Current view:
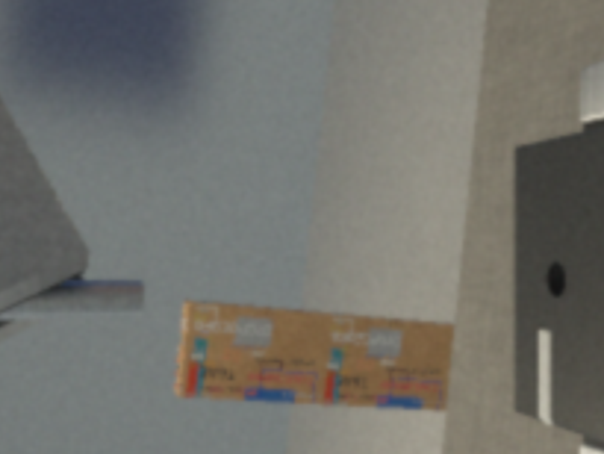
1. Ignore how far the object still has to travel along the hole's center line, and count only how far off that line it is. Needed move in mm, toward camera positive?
10 mm

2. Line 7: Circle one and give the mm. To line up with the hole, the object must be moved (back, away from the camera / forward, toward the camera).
Forward, toward the camera, 10 mm

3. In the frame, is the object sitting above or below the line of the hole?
Below

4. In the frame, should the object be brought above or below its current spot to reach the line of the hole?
Above
